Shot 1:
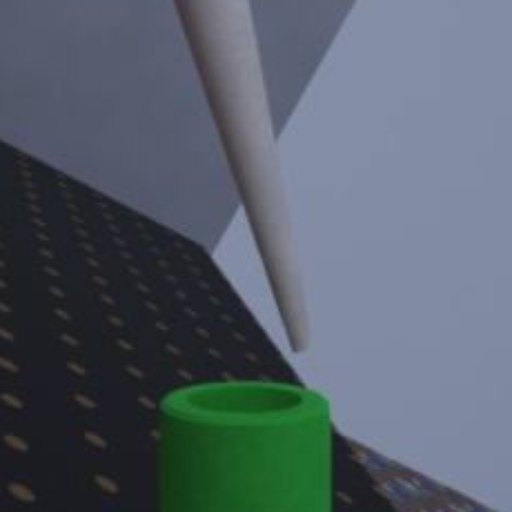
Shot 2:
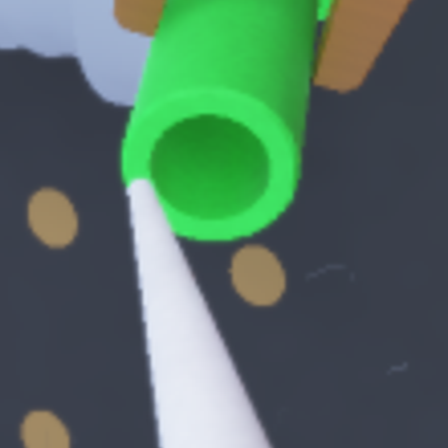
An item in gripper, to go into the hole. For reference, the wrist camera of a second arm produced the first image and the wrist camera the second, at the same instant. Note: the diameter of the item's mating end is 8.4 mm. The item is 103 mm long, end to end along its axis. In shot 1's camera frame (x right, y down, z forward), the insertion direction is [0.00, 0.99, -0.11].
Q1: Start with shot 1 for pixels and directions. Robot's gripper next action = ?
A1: Swing the item's back end 15° to the right and 5° away from the viewer, pivoting on its tip. Move the item 5 mm to the left and 1 mm toward the viewer. Then push it straight in.
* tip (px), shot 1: (302, 348)
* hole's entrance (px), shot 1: (244, 398)
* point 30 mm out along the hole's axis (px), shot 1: (244, 11)
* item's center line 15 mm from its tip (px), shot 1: (254, 162)
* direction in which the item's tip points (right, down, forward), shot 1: [0.25, 0.97, -0.03]
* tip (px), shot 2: (140, 189)
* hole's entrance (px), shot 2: (210, 167)
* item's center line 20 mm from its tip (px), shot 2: (184, 345)
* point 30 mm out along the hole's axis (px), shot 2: (162, 415)
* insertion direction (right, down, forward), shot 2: [0.00, -0.42, 0.91]
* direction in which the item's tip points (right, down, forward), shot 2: [-0.27, -0.41, 0.87]
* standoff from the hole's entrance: 4 mm
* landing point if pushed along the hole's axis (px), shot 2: (146, 164)
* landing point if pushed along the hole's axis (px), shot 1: (303, 395)
